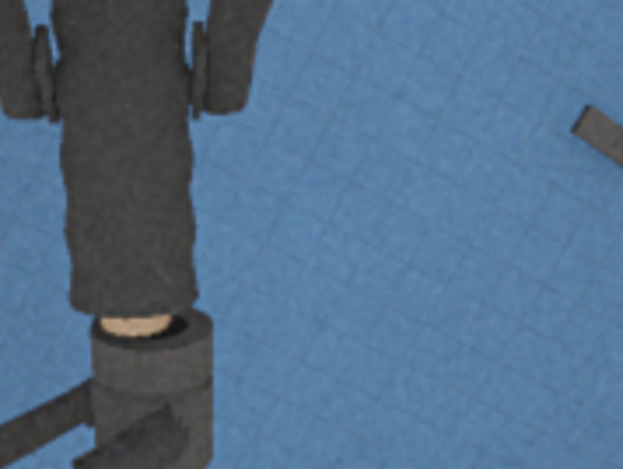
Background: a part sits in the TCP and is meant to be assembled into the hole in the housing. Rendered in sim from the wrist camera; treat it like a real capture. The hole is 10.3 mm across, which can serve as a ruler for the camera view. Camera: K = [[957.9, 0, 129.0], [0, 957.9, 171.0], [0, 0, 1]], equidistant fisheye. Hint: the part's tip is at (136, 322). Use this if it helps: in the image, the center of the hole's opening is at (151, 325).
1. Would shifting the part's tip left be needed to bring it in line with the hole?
No
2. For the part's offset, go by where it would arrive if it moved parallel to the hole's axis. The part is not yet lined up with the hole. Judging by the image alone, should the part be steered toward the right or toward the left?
Toward the right
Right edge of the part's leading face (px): (168, 321)
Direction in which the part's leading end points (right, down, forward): [0.05, 0.98, 0.22]
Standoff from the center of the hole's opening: 1.2 mm
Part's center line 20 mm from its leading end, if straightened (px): (132, 188)
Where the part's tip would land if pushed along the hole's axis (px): (136, 330)
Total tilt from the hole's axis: 2°
